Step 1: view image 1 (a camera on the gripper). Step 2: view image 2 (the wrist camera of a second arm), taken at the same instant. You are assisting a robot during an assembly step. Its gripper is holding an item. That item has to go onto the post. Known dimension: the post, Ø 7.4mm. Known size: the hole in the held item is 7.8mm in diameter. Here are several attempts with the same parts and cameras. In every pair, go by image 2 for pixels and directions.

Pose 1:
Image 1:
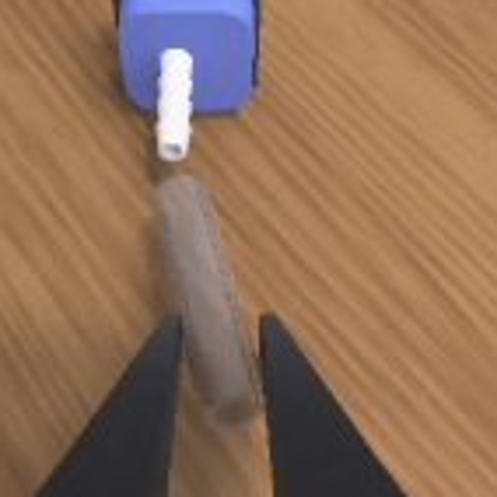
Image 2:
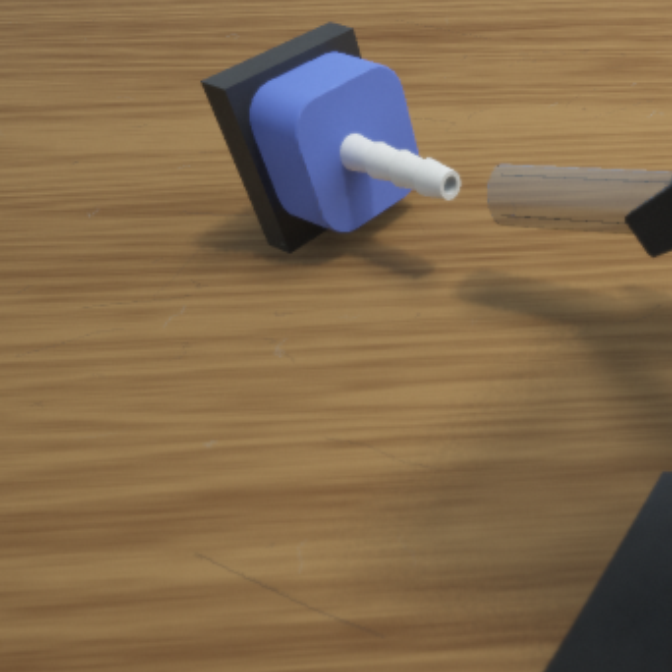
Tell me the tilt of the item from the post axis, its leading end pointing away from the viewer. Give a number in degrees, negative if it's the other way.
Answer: -5

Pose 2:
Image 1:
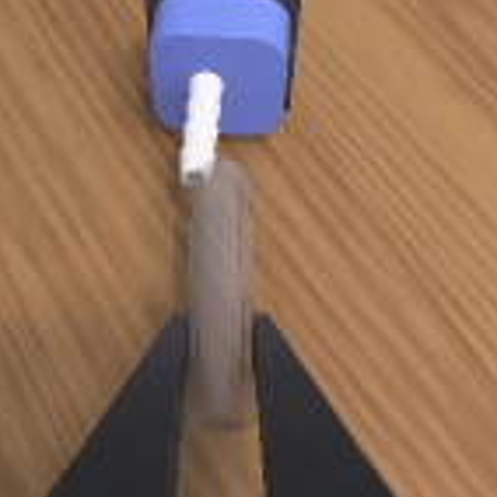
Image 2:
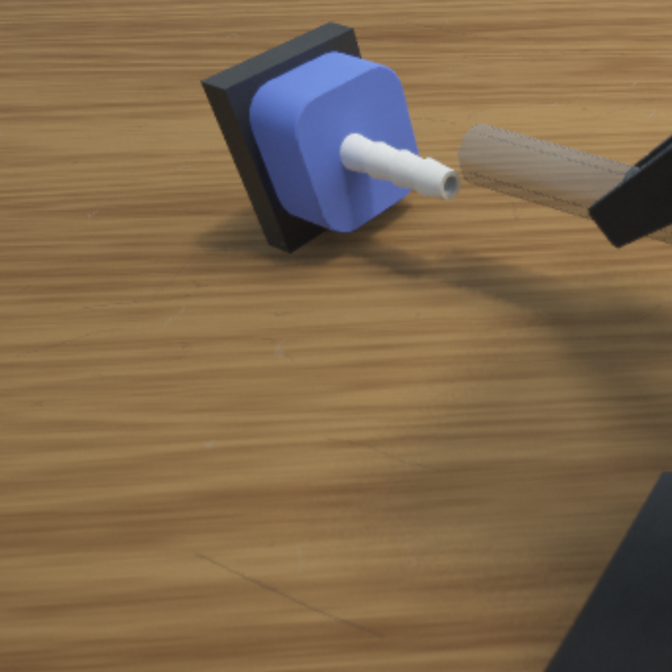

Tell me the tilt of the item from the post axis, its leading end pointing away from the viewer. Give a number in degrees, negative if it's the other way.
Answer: -5

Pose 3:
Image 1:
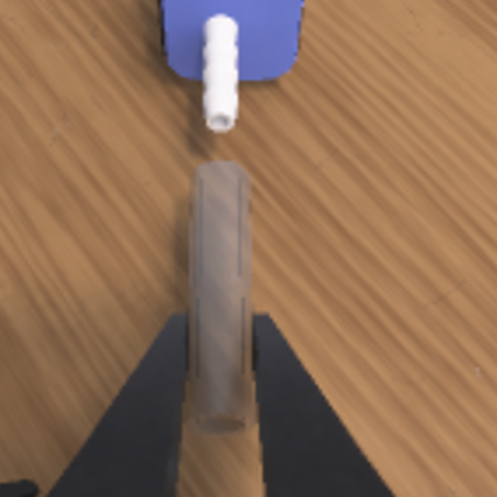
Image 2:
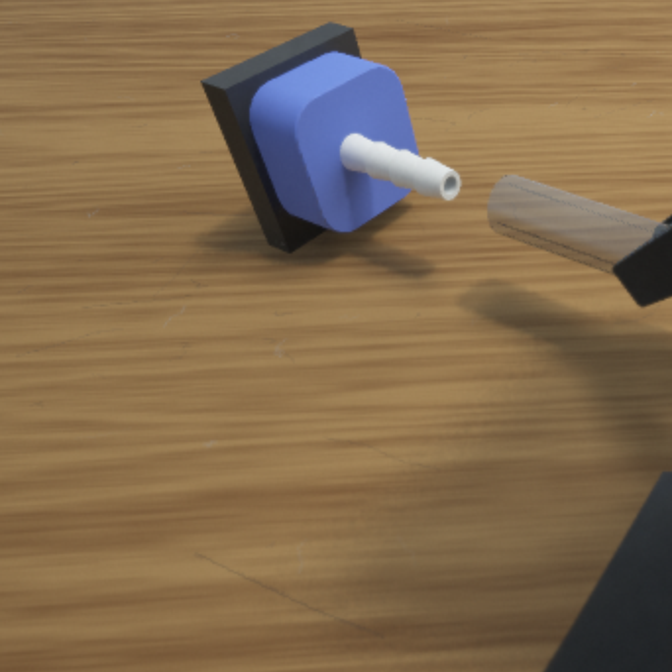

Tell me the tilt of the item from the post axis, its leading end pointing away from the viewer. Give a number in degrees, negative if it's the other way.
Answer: 0

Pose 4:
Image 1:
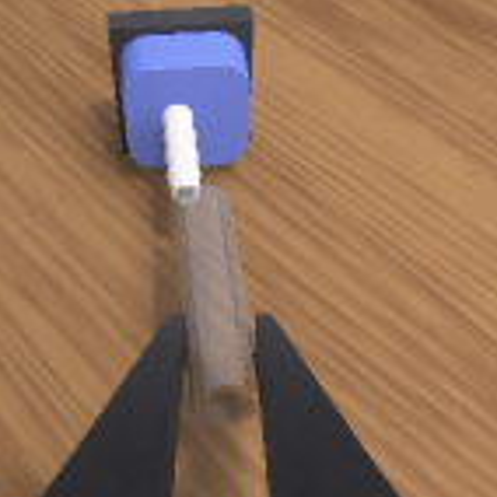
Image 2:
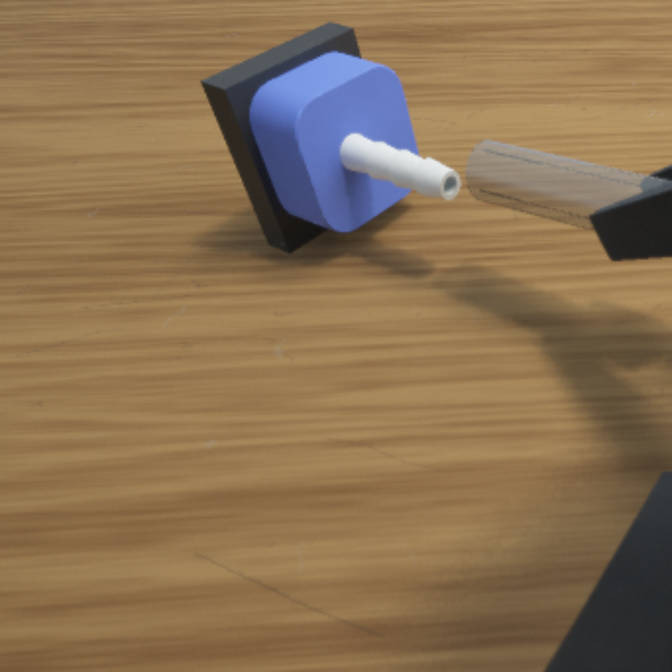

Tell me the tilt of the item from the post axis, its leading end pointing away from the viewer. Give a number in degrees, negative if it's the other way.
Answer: 3

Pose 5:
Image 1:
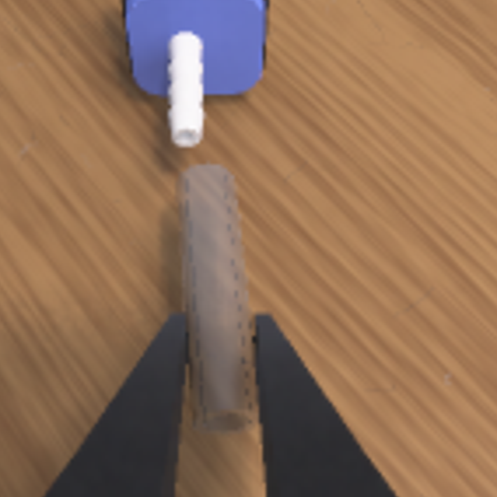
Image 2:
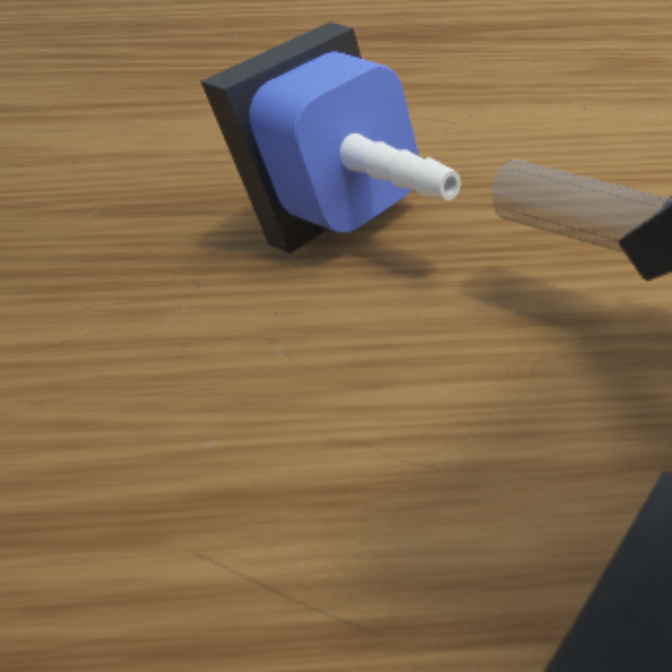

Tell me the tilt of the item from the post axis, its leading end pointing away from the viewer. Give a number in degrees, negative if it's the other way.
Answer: -1
